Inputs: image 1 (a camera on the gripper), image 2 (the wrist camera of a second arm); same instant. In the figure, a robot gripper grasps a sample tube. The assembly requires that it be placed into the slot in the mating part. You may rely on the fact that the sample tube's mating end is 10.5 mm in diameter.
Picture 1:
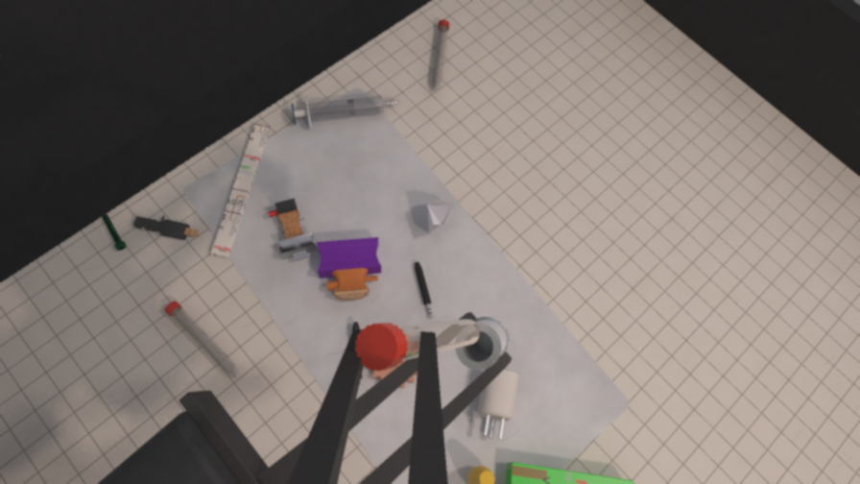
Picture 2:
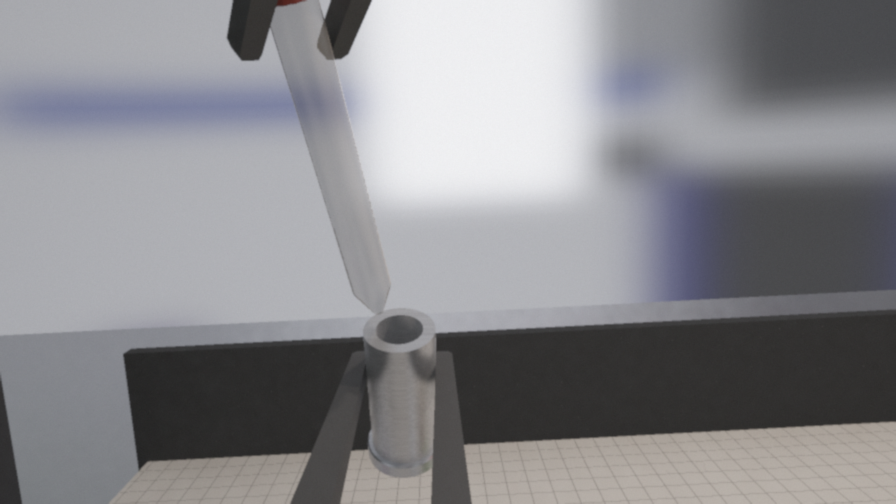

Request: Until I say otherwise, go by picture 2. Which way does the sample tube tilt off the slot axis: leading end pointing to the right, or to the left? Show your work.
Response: Leading end at [378, 311]
50 mm back along its center line: [333, 153]
If it were straight, that would be at [366, 137]
The difference has a component of 32.4 px to the left
At about 4.43 px/mm, that's 32.4 / 4.43 = 7.3 mm
Its back end leans asin(7.3 / 50) = 8° that way, so its leading end points to the right
Final answer: Right
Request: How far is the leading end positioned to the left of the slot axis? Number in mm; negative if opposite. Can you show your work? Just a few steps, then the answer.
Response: Leading end at [378, 311], slot at [399, 329]
Gap along the axis ≈ 3.4 mm
Pushed straight in, it lands at [379, 321]
Its miss has a component of 19.6 px to the left
Scale that way ≈ 3.66 px/mm
Offset = 19.6 / 3.66 = 5.4 mm
Final answer: 5.4
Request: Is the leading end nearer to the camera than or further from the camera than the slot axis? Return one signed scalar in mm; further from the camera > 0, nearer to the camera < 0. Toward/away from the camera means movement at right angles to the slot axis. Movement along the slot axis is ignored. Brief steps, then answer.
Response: Leading end at [378, 311], slot at [399, 329]
Gap along the axis ≈ 3.4 mm
Pushed straight in, it lands at [379, 321]
Its miss has a component of 9.2 px further from the camera
Scale that way ≈ 2.21 px/mm
Offset = 9.2 / 2.21 = 4.2 mm
Final answer: 4.2
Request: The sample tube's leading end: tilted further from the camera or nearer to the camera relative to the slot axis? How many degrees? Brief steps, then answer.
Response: If it were straight, the sample tube would be seen about 54° from end-on
It's seen about 47° from end-on
Its back end leans 54 - 47 = 7° nearer to the camera, so its leading end points further from the camera
Final answer: Further, 7°
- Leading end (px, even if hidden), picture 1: [474, 330]
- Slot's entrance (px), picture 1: [478, 346]
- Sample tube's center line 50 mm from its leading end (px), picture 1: [430, 338]
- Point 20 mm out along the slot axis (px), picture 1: [473, 350]
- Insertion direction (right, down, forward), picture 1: [0.18, 0.09, 0.98]
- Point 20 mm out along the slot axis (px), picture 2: [396, 266]
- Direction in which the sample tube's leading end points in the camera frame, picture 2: [0.13, 0.77, 0.63]
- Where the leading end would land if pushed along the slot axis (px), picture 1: [475, 330]
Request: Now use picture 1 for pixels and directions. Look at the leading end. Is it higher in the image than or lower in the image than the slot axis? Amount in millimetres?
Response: Higher, 6.7 mm
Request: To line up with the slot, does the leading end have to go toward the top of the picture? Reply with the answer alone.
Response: No
